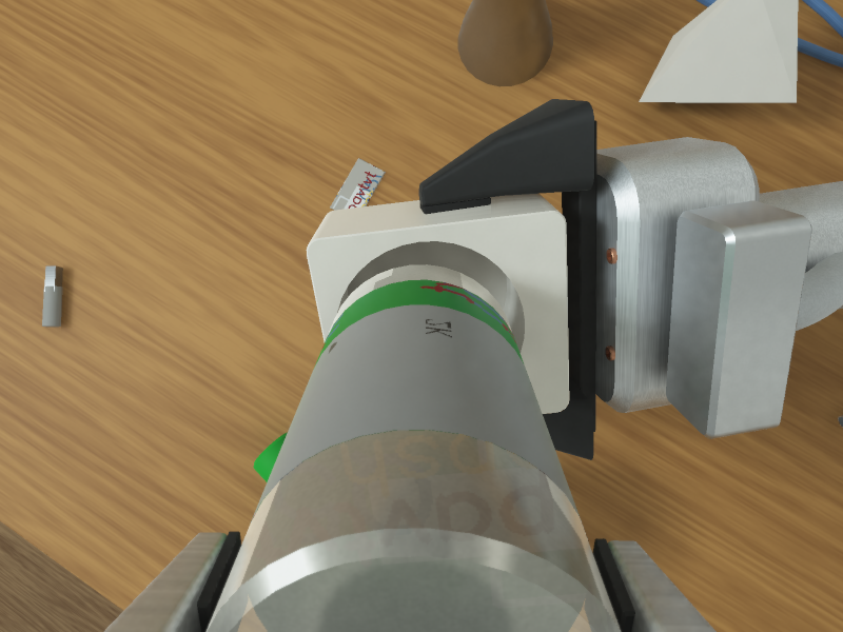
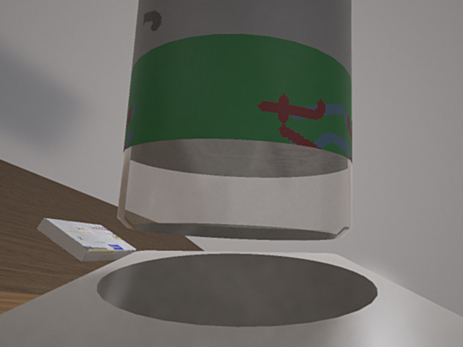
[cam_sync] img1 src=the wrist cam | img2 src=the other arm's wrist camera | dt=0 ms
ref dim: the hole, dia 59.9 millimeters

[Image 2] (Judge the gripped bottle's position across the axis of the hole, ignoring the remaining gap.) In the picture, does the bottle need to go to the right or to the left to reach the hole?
It needs to go to the right.

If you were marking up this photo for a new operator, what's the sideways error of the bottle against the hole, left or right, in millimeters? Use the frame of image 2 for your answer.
Left, 0.8 mm

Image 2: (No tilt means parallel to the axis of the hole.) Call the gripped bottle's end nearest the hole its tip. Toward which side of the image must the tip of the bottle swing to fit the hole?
Right

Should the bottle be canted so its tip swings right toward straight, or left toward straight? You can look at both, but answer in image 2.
Right

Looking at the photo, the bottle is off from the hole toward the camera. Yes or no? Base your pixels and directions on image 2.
No

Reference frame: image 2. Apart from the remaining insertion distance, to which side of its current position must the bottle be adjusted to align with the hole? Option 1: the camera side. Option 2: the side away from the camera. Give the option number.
1

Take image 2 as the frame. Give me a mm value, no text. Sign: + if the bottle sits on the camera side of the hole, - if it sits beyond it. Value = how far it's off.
-3.3
